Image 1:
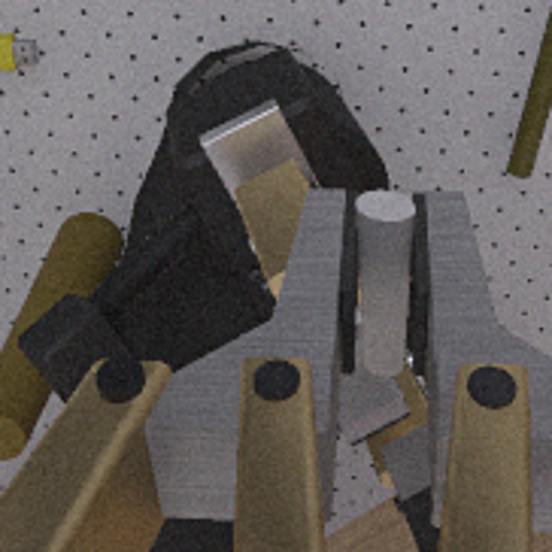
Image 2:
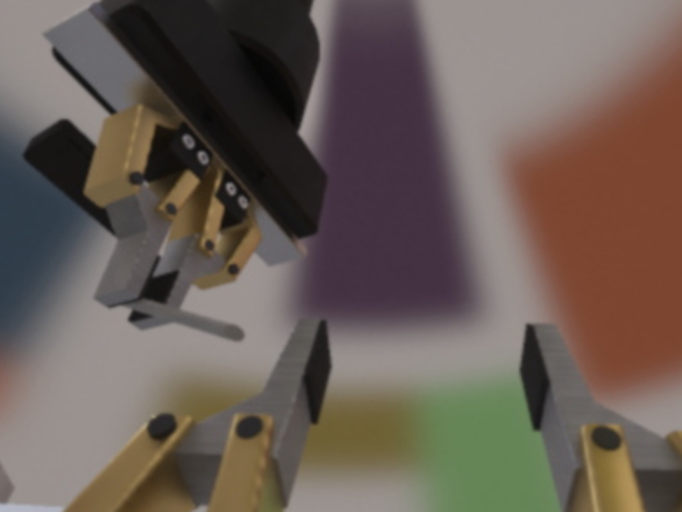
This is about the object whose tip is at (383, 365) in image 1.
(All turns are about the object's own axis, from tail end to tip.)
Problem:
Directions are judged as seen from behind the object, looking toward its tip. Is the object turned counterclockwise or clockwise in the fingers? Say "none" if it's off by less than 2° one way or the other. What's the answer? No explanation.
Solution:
Clockwise
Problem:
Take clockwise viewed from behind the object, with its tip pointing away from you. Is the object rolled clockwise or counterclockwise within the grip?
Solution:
Clockwise
